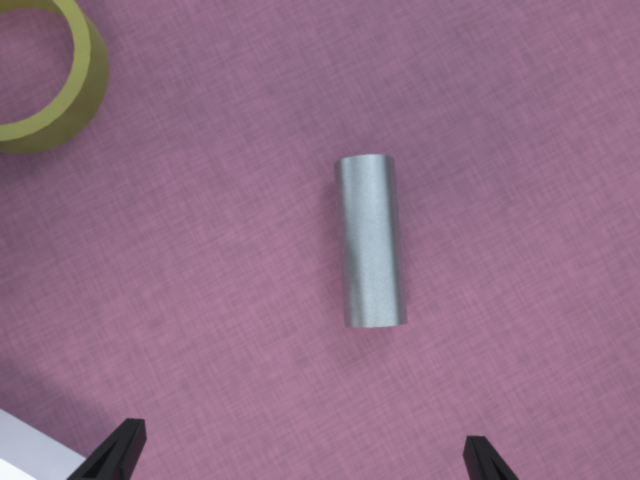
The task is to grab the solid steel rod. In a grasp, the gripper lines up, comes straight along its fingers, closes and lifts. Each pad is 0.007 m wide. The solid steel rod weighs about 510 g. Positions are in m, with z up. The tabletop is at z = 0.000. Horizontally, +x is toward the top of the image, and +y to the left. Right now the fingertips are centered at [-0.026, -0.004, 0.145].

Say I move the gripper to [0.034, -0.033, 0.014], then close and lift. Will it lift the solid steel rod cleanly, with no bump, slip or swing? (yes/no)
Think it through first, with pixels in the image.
Open fingertips: [289, 239] and [441, 247]
Their height above the table: 0.014 m
Way in: clear.
The fingers overlap it by 0.023 m from their tips.
Width at the pads: 0.032 m
Once gripped, the pads press on it about 5° from head-on.
Weight: about 510 g
Center of mass: [369, 242]
The pads can hold that.
Answer: yes
